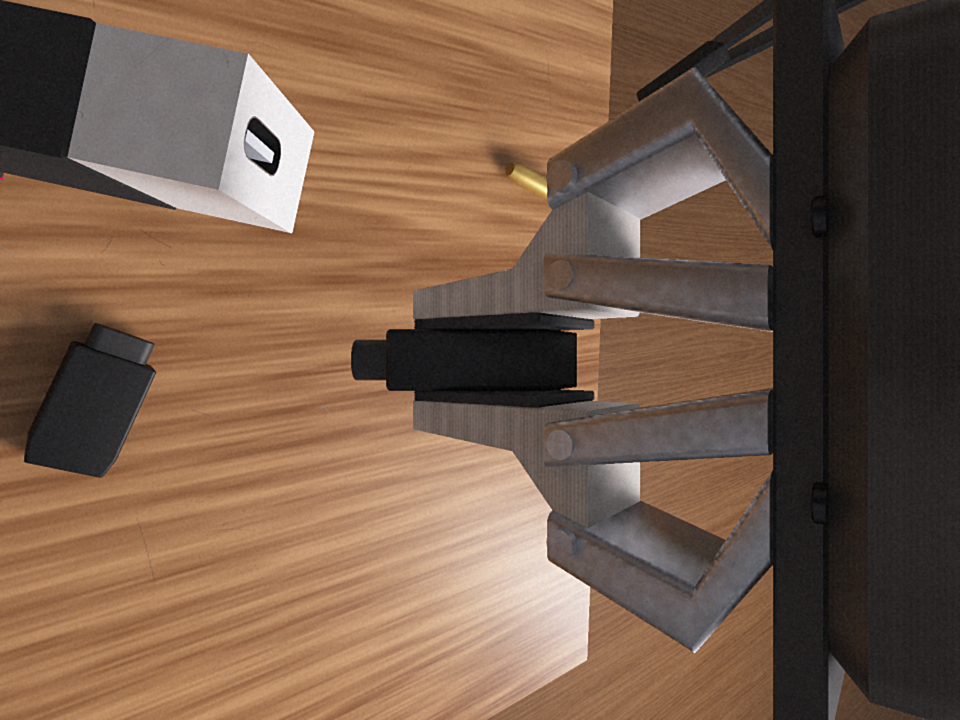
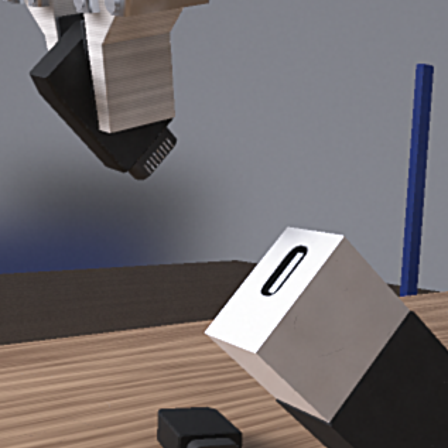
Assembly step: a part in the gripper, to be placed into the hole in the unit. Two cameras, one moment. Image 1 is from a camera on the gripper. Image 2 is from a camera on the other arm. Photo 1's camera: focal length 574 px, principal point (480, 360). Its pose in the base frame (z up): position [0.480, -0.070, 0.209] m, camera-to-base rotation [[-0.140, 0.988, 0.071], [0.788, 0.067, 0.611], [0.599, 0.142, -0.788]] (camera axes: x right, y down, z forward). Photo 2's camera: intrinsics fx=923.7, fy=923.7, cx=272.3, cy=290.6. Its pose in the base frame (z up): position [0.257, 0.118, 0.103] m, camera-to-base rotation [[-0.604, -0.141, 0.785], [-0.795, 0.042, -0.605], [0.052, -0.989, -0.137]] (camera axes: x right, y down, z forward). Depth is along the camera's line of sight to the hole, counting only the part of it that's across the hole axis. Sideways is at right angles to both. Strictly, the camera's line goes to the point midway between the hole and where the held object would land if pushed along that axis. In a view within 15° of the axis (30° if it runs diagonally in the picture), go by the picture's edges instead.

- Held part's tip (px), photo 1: (361, 360)
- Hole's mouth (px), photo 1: (263, 147)
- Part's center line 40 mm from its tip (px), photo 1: (558, 360)
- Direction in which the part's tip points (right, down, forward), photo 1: [-1.00, 0.00, 0.04]
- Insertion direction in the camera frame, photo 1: [-0.97, -0.22, 0.05]
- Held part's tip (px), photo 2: (155, 158)
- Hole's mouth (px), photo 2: (284, 270)
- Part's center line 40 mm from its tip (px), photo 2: (67, 55)
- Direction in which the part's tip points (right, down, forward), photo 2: [0.49, 0.57, 0.66]
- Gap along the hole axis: 33 mm
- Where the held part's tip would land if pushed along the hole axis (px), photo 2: (229, 234)
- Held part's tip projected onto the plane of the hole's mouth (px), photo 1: (205, 324)
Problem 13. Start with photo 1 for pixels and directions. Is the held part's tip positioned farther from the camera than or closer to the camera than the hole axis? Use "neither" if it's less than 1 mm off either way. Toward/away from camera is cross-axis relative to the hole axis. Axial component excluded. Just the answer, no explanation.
Closer
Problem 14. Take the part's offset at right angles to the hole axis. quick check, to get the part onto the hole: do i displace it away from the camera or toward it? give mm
away from the camera, 13 mm
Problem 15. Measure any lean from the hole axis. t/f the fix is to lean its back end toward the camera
true
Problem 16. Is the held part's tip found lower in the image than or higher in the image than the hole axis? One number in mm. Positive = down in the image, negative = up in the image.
+39
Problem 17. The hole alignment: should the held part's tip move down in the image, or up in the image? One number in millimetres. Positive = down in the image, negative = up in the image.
-39
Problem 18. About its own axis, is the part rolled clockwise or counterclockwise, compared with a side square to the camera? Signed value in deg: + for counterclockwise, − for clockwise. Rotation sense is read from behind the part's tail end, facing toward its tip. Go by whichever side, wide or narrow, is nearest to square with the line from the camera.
0
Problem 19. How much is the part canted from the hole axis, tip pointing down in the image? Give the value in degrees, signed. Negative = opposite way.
+12
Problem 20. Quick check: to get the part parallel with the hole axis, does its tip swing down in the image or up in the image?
Up
